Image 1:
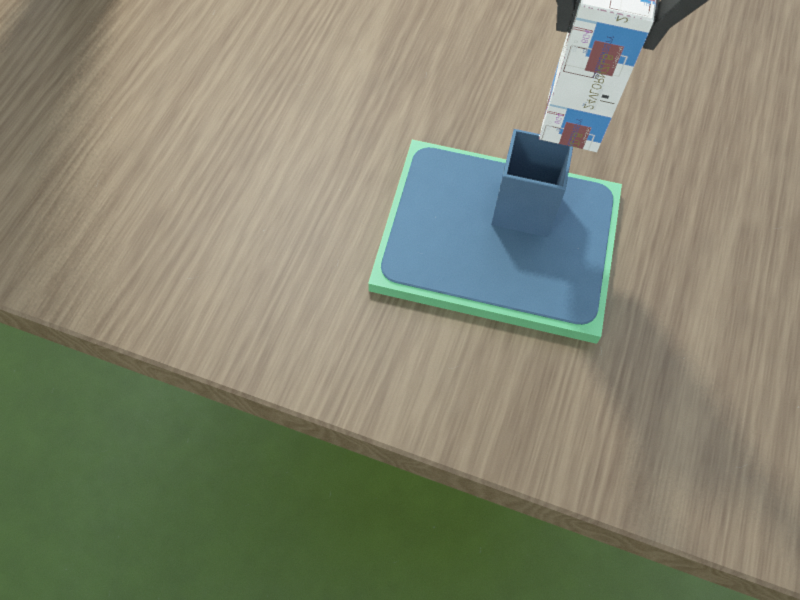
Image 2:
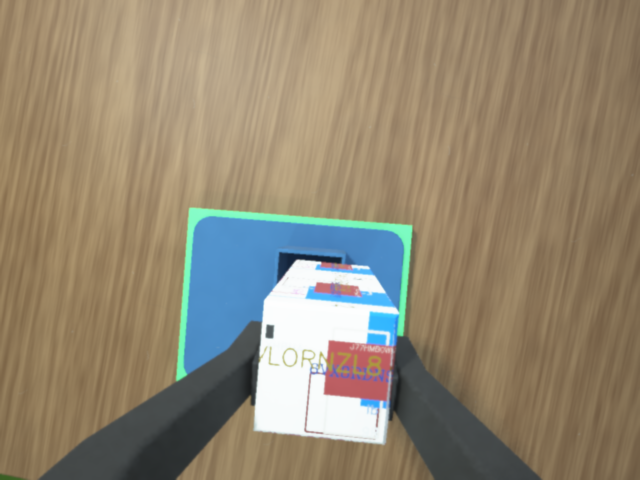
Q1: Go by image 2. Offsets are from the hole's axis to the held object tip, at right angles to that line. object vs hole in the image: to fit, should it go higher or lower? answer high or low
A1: high
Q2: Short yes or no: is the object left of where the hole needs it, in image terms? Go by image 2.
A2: No
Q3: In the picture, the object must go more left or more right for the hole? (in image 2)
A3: More left
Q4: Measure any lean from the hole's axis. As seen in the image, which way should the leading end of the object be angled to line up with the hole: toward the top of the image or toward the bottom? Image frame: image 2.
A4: bottom
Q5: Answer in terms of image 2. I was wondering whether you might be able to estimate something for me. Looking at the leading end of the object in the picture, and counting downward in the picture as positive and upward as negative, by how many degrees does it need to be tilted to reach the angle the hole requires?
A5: +2°
